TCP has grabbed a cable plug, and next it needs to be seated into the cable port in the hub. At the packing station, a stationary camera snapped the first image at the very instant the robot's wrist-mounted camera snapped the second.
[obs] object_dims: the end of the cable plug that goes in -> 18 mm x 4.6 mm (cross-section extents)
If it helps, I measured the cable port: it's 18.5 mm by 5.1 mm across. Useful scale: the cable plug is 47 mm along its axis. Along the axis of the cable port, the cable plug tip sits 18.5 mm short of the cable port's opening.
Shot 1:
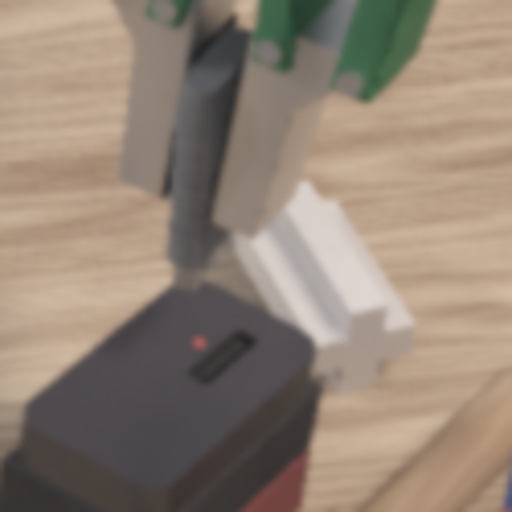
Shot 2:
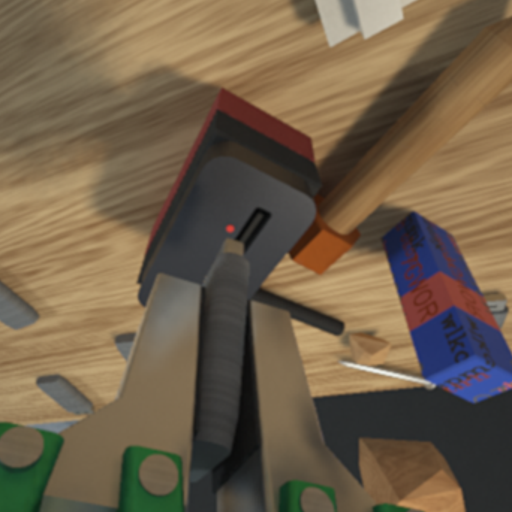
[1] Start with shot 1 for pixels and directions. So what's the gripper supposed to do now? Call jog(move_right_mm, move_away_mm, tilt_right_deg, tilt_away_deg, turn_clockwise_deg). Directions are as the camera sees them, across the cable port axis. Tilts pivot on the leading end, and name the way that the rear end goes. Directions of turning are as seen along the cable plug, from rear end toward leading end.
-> jog(6.6, -3.1, 4, 5, 7)
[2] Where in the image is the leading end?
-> (203, 261)
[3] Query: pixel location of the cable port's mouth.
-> (222, 356)
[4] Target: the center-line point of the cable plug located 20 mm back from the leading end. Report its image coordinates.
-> (211, 178)
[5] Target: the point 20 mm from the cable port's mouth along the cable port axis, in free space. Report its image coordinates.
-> (238, 271)
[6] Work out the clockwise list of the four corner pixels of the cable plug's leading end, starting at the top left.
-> (215, 230), (236, 238), (192, 294), (170, 285)
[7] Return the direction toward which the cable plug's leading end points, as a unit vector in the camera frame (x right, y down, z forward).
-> [0.00, 0.72, 0.69]
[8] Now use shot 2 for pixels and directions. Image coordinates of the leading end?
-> (221, 266)
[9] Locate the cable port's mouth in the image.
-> (247, 235)
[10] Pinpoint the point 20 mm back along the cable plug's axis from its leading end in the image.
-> (212, 332)
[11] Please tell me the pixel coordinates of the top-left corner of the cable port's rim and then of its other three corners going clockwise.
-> (257, 205), (273, 213), (238, 262), (223, 255)
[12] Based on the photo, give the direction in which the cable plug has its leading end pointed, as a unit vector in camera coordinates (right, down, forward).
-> [0.14, -0.74, 0.66]
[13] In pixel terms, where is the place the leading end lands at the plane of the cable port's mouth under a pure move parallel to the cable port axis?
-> (223, 225)
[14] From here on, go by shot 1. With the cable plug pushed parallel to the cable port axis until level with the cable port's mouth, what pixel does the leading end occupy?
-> (190, 340)
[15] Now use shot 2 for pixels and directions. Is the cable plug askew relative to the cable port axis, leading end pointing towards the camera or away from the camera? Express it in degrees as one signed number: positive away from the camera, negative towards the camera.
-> -5
